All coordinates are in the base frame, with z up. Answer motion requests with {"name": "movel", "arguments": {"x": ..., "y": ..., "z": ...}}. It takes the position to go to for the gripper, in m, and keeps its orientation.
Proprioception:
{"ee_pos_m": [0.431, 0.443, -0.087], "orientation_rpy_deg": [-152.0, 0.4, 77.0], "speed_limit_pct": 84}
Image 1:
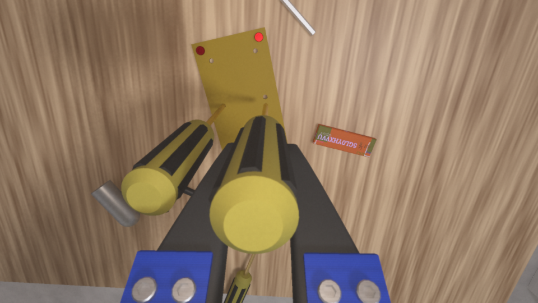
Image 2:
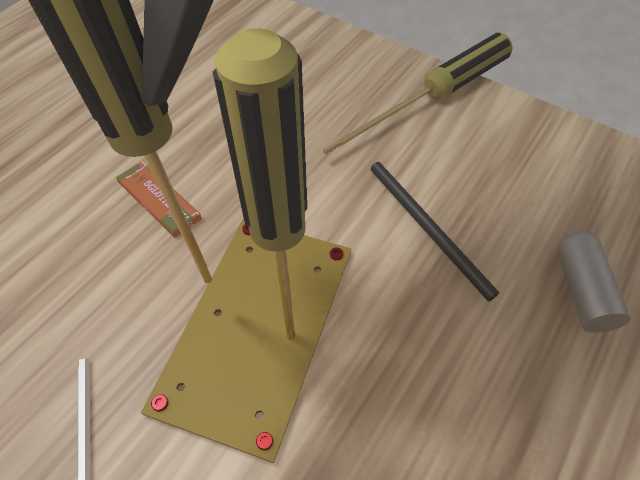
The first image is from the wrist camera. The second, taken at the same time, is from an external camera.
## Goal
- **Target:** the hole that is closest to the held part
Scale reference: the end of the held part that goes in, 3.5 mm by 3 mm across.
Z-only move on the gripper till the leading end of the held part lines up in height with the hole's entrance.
{"name": "movel", "arguments": {"x": 0.431, "y": 0.443, "z": -0.112}}
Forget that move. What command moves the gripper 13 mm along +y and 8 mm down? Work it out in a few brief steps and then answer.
Now at [0.431, 0.443, -0.087]
Move by [0.000, 0.013, -0.008]
x: 0.431 + 0.000 = 0.431
y: 0.443 + 0.013 = 0.456
z: -0.087 - 0.008 = -0.095
Final answer: {"name": "movel", "arguments": {"x": 0.431, "y": 0.456, "z": -0.095}}
